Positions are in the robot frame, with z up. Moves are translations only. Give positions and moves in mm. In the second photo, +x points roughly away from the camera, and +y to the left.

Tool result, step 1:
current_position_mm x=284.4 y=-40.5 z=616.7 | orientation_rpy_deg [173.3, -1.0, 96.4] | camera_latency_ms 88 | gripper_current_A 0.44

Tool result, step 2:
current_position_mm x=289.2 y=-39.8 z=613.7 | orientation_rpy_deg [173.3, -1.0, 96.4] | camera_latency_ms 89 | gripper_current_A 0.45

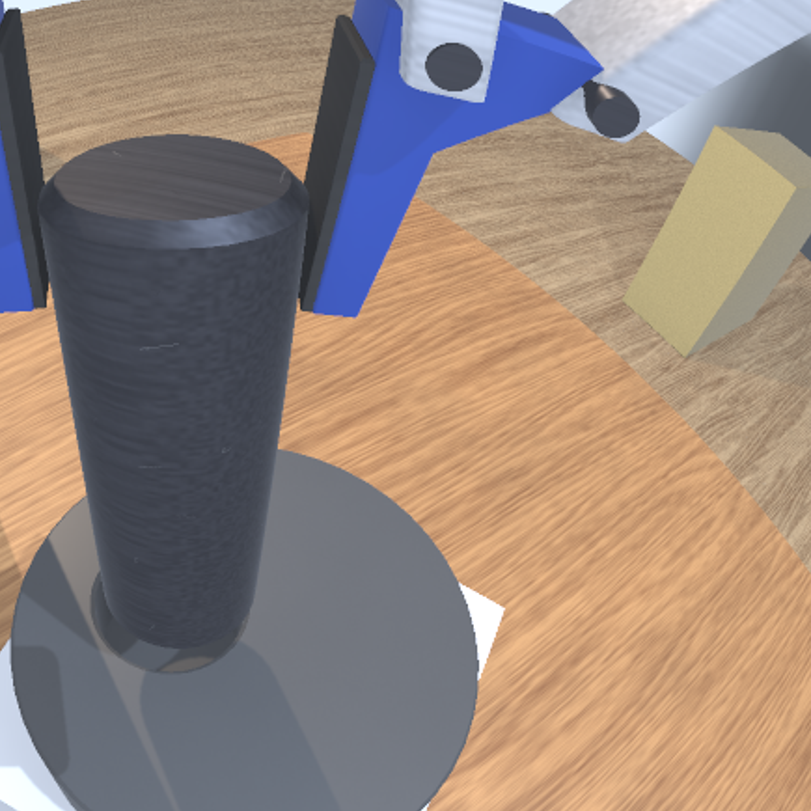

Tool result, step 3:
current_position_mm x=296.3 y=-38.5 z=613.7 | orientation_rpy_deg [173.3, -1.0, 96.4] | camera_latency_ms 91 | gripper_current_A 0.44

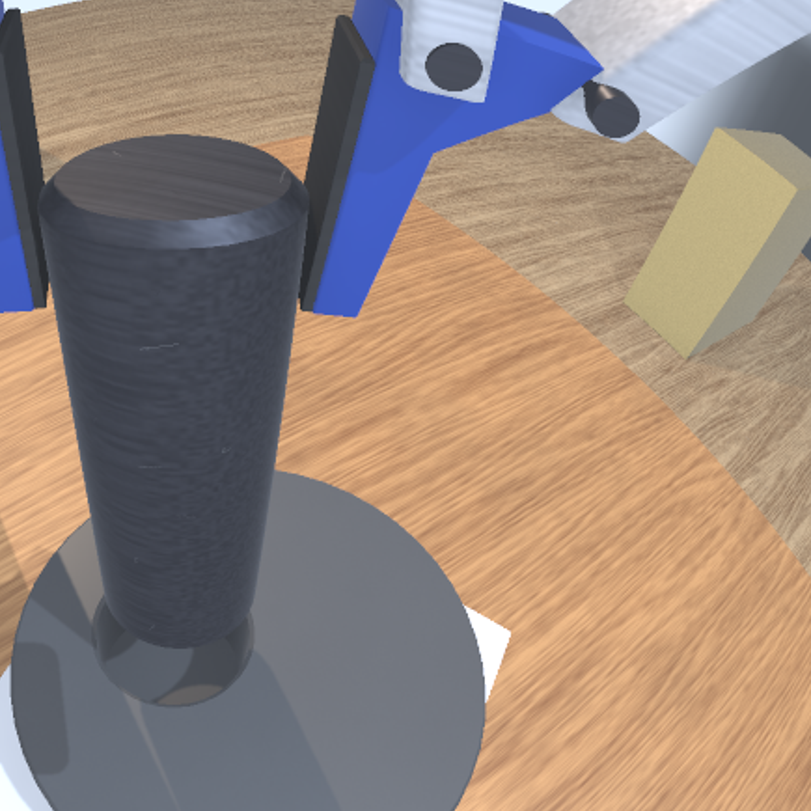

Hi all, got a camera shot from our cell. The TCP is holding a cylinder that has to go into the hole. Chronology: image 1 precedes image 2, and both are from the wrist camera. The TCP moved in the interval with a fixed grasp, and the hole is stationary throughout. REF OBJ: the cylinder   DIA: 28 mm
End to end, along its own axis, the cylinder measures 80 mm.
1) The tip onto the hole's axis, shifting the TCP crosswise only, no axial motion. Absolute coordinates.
x=295.6 y=-37.5 z=613.7
